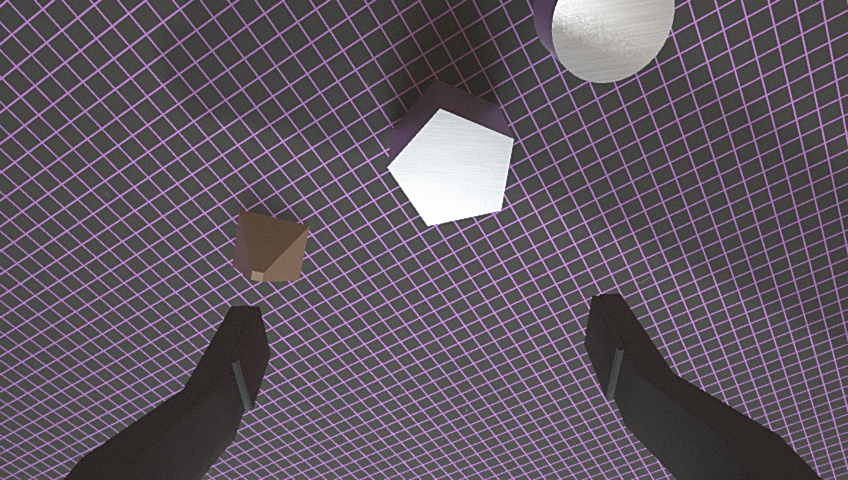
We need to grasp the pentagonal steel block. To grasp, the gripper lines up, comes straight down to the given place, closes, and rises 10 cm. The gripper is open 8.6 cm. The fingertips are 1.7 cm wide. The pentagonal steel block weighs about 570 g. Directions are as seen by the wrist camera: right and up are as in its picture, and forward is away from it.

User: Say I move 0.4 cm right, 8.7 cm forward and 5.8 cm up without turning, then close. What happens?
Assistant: It's held firmly, and lifts cleanly.

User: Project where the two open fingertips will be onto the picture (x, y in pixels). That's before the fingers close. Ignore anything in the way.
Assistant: (335, 160) and (534, 154)

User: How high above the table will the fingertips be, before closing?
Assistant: 2.5 cm
